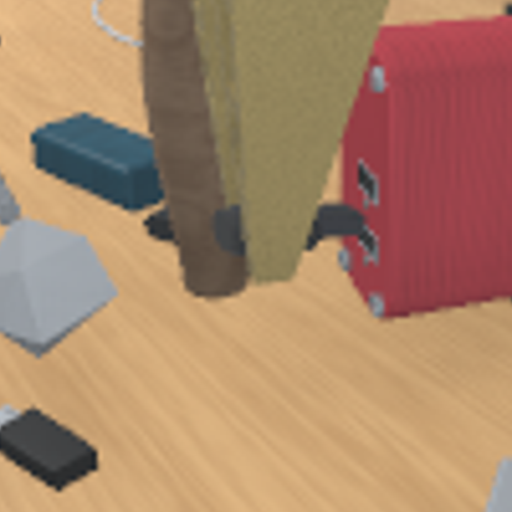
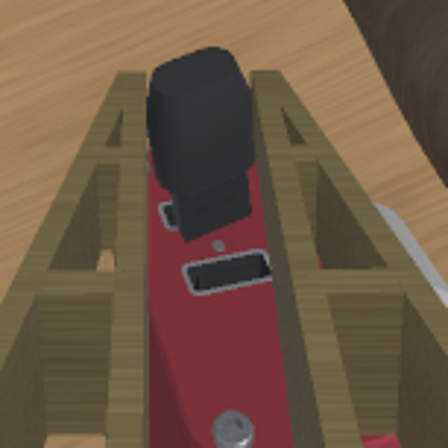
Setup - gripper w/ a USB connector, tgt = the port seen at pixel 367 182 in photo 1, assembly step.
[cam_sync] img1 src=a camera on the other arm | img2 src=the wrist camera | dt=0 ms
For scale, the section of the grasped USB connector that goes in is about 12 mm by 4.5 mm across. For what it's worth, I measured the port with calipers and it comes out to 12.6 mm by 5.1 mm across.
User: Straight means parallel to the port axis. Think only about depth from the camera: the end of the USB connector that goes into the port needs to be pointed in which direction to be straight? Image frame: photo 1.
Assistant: Toward the camera
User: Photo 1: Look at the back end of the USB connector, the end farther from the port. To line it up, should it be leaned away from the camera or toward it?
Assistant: Away
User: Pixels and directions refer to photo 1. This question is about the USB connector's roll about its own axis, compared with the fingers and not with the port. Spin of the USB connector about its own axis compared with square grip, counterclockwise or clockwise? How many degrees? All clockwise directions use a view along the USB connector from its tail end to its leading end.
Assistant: 23° counterclockwise
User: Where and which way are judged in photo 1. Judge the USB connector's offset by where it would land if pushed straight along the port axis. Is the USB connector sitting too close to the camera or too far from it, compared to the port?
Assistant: Too far
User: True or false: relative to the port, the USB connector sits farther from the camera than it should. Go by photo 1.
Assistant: True
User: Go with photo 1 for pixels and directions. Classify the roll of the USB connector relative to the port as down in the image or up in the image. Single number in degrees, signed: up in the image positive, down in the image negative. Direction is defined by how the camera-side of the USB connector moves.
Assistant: +8
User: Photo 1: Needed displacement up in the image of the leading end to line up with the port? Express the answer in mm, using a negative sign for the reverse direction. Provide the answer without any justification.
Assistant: +7.2
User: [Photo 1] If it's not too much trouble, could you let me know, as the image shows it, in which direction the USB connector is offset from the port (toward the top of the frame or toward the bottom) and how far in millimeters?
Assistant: Toward the bottom of the frame, 7.2 mm
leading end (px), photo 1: (354, 217)
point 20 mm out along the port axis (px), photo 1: (279, 194)
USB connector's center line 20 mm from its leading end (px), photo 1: (270, 226)
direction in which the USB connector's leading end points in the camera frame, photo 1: [0.87, -0.07, 0.50]
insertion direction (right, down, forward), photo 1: [0.93, -0.11, 0.36]
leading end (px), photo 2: (213, 219)
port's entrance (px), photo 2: (228, 271)
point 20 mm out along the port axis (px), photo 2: (228, 163)
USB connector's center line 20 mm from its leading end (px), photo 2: (200, 125)
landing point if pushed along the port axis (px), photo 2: (213, 234)
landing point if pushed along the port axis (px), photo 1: (367, 215)
